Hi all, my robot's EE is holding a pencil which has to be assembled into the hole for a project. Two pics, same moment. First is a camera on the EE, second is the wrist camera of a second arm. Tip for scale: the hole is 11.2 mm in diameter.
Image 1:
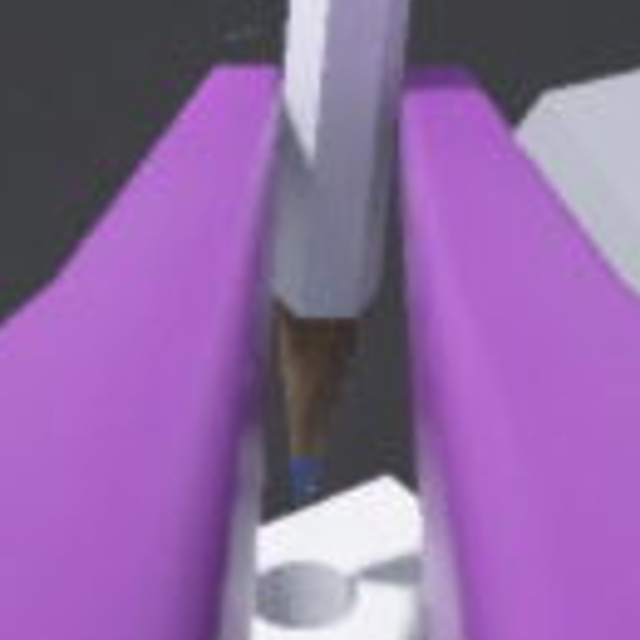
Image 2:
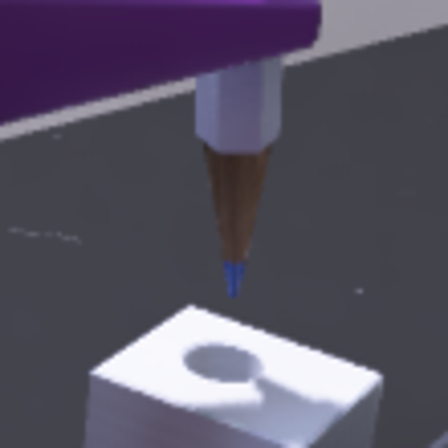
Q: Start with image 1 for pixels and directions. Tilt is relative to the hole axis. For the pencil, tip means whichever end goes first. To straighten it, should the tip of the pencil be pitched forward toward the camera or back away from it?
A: The tip should be pitched forward toward the camera.

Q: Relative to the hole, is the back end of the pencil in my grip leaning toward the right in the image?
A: Yes

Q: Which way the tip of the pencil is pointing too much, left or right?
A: It points too much to the left.

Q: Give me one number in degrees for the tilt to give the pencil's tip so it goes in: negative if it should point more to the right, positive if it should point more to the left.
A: -5°
